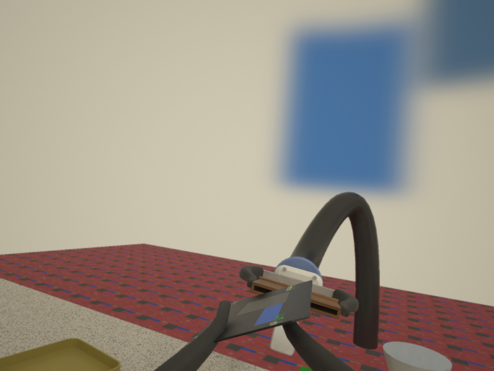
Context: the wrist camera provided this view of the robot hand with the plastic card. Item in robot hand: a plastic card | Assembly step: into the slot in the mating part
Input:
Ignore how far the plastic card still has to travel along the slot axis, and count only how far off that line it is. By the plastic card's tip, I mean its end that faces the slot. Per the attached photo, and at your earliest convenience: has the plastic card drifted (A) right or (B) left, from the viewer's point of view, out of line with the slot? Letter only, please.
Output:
B

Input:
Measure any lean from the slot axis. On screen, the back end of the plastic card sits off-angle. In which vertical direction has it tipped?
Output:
Down

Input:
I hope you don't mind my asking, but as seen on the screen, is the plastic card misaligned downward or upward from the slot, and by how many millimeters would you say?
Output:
Upward, 5.5 mm

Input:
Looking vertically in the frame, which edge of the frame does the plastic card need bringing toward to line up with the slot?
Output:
The bottom edge

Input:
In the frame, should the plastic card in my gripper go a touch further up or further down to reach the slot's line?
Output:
down

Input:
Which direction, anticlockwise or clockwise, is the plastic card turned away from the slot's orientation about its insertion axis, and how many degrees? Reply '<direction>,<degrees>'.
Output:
anticlockwise,31

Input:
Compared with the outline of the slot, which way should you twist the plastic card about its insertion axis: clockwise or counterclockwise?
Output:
Twist it clockwise.

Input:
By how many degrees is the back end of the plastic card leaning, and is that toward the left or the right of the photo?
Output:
2°, toward the left.

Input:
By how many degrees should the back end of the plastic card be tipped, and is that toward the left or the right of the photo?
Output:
2°, toward the right.

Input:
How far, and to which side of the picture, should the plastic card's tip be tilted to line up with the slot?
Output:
2° to the left

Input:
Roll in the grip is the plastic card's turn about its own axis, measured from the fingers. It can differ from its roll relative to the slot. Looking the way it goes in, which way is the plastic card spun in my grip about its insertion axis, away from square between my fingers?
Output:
Counterclockwise
